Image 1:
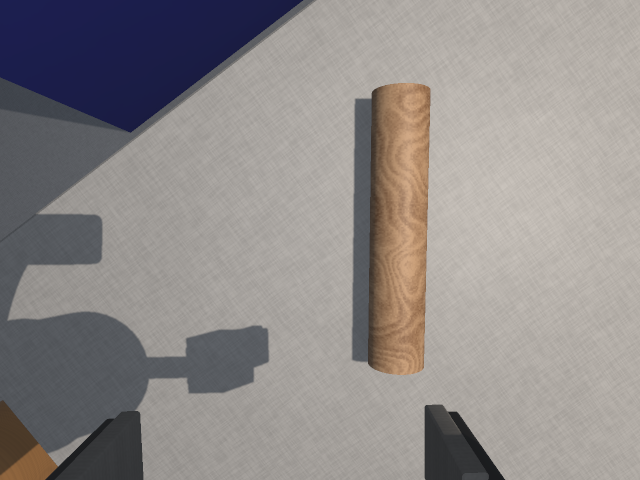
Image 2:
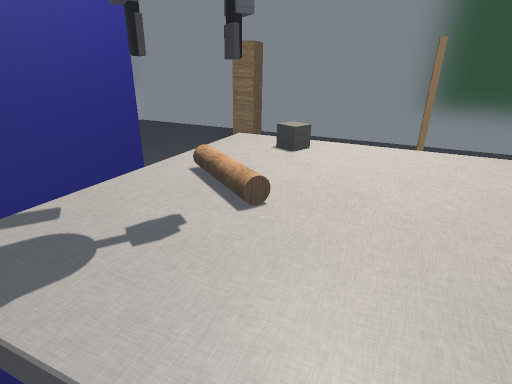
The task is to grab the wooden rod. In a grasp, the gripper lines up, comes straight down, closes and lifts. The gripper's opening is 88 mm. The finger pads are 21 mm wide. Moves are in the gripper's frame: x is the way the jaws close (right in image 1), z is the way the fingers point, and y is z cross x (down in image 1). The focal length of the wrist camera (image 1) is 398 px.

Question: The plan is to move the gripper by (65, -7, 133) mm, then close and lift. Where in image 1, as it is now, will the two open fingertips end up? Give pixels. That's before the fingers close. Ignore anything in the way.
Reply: (333, 313) and (469, 310)

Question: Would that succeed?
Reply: No

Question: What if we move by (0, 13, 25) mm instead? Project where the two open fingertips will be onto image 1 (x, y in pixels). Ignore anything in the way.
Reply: (173, 441) and (406, 436)
